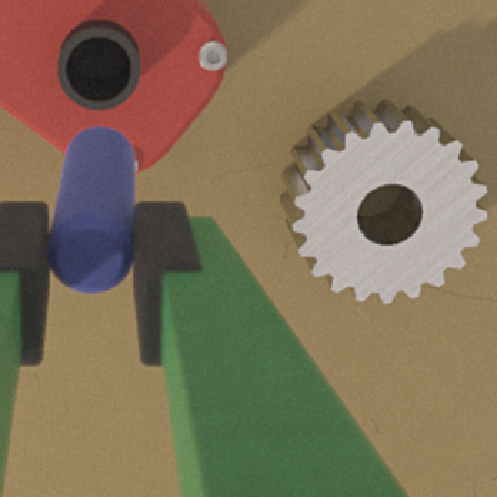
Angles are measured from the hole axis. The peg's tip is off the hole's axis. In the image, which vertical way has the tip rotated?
Up
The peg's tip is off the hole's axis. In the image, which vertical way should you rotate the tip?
Down
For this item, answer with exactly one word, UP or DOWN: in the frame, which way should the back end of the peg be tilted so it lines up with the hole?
UP
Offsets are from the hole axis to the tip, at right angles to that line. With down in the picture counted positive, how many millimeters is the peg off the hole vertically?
7 mm
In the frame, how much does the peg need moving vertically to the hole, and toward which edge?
7 mm, toward the top edge
